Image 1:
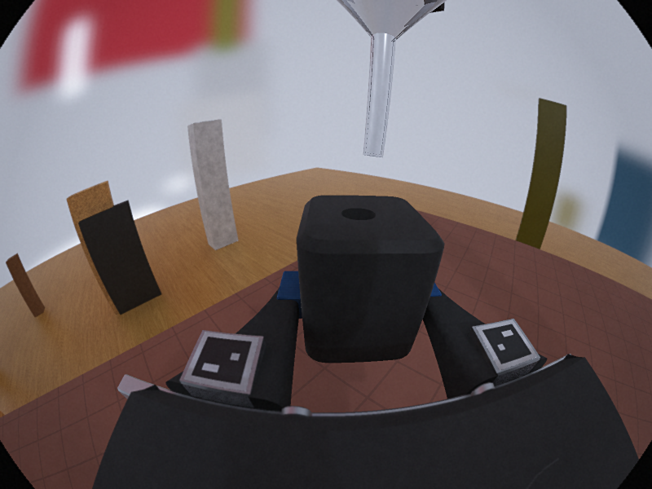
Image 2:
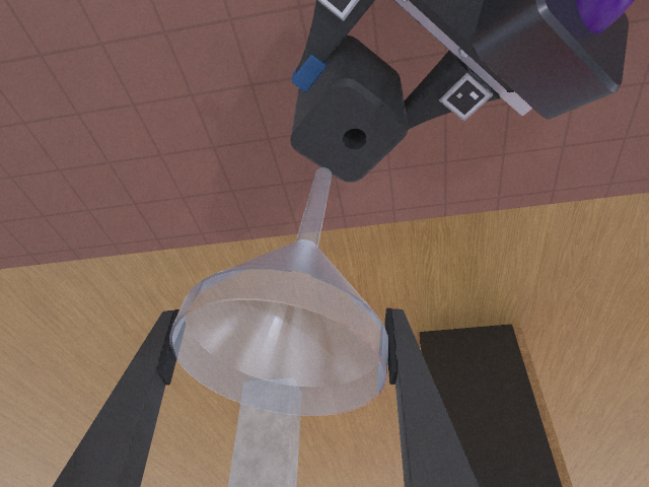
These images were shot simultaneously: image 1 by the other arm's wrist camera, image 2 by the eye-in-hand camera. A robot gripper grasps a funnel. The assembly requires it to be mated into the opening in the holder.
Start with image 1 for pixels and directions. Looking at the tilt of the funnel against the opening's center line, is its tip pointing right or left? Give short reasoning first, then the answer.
Tip at [373, 156]
50 mm back along its center line: [384, 24]
If it were straight, that would be at [374, 18]
The difference has a component of 10.4 px right
At about 2.98 px/mm, that's 10.4 / 2.98 = 3.5 mm
Its back end leans asin(3.5 / 50) = 4° that way, so its tip points left
Answer: left

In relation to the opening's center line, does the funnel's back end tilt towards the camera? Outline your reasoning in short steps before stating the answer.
If it were straight, the funnel would be seen about 84° from end-on
It's seen about 89° from end-on
Its back end leans 89 - 84 = 5° away from the camera, so its tip points towards the camera
Answer: no

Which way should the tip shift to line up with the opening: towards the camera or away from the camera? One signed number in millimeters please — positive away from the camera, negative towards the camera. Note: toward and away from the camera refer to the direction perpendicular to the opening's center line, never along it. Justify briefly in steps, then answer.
Image 1: tip at [373, 156], opening at [358, 213]
Image 2: tip at [323, 173], opening at [354, 139]
Let g be the gap along the axis, d the offset away from image 1's camera, and s the offset to the right in image 1
s ≈ 3.6 mm
In image 1 it looks 19.8 mm out along the axis: 0.94 g + 0.34 d - 0.01 s = 19.8
In image 2 it looks -13.1 mm across the axis (right is positive): -0.77 d - 0.64 s = -13.1
Solving: g = 16.0 mm, d = 14.0 mm
Answer: -14.0
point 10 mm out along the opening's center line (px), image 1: [360, 181]
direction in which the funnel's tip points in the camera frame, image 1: [-0.08, 0.91, 0.40]
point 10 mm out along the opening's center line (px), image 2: [354, 152]
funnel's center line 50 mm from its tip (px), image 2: [302, 261]
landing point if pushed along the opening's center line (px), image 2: [325, 152]
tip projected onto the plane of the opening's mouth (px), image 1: [370, 200]
